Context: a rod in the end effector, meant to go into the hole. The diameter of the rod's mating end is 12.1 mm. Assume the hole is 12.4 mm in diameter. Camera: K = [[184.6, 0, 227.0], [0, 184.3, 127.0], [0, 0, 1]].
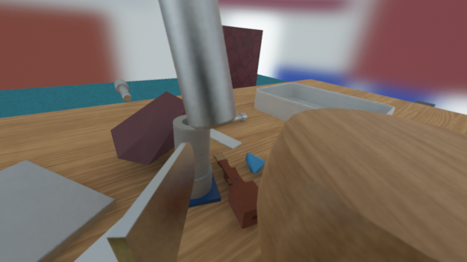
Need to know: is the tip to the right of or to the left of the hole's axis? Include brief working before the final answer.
Tip at (213, 123), hole at (192, 121)
Gap along the axis ≈ 29.0 mm
Pushed straight in, it lands at (210, 205)
Its miss has a component of 16.4 px to the right
Scale that way ≈ 2.16 px/mm
Offset = 16.4 / 2.16 = 7.6 mm
=> right
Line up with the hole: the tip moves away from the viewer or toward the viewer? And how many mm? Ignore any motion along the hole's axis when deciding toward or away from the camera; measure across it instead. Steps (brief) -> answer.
Tip at (213, 123), hole at (192, 121)
Gap along the axis ≈ 29.0 mm
Pushed straight in, it lands at (210, 205)
Its miss has a component of 75.9 px toward the viewer
Scale that way ≈ 1.18 px/mm
Offset = 75.9 / 1.18 = 64.3 mm
=> 64.3 mm away
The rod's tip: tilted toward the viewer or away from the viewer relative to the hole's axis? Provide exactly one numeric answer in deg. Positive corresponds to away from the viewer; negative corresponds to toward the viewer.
-12
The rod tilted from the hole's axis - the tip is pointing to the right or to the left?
right
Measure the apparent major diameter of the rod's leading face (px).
40
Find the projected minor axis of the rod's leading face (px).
9
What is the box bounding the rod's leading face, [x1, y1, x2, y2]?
[194, 117, 233, 129]
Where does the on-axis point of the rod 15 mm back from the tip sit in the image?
(200, 60)
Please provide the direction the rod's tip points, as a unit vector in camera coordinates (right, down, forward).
[0.18, 0.95, 0.27]
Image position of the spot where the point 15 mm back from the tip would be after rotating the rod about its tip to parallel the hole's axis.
(216, 59)
